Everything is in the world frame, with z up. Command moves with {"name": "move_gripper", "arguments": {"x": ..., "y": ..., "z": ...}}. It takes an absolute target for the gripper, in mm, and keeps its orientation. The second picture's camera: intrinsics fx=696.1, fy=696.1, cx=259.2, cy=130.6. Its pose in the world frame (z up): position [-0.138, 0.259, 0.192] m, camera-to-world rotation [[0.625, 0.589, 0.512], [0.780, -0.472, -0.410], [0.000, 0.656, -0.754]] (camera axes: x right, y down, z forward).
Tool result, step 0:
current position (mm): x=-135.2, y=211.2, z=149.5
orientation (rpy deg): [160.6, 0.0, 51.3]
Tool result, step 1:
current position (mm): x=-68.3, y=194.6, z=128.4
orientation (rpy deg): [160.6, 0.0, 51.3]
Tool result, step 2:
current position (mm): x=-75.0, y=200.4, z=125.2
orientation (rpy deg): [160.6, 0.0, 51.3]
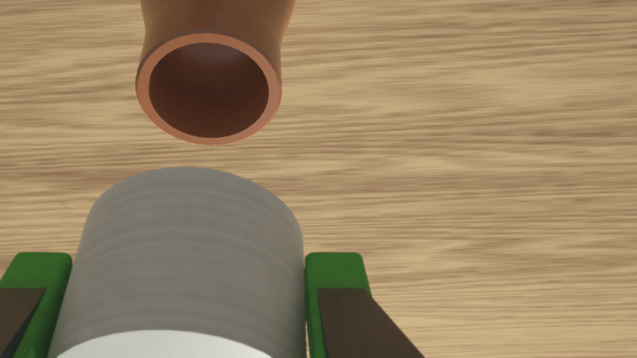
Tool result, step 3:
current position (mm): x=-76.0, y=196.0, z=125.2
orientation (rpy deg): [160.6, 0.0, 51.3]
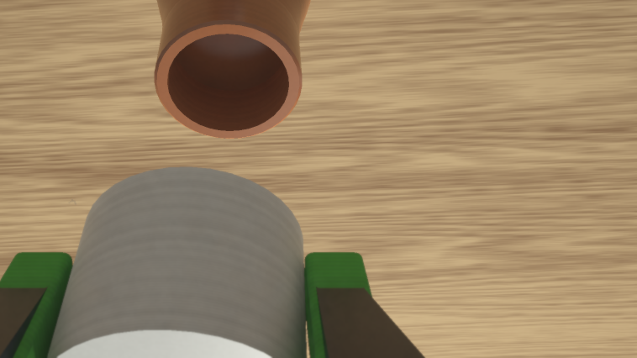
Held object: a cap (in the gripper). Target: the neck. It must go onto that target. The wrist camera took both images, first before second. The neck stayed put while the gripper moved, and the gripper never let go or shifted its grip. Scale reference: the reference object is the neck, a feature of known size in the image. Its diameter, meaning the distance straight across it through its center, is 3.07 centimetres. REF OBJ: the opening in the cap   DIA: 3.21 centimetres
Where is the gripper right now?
x=-76.0, y=196.0, z=125.2

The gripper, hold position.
{"name": "move_gripper", "arguments": {"x": -76.0, "y": 196.0, "z": 125.2}}

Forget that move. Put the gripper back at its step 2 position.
{"name": "move_gripper", "arguments": {"x": -75.0, "y": 200.4, "z": 125.2}}
